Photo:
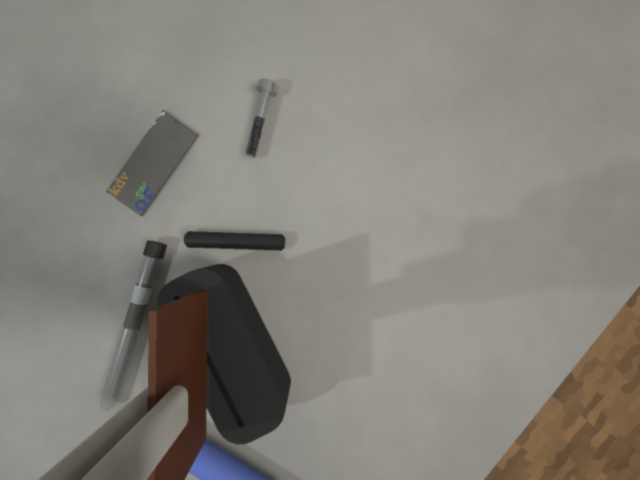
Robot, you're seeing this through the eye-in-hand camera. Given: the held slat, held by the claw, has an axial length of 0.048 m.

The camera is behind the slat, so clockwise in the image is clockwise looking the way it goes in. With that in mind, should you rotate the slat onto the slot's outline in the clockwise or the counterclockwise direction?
Rotate it in the counterclockwise direction.

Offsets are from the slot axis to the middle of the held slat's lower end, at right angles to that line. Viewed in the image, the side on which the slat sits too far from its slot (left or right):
Left

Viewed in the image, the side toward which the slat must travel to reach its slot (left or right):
Right
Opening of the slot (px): (209, 361)
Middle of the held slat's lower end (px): (204, 363)
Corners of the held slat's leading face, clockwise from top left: (202, 290), (207, 290), (206, 437), (200, 438)
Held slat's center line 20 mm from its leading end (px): (187, 382)
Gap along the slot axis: 2.7 mm
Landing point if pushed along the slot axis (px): (206, 361)
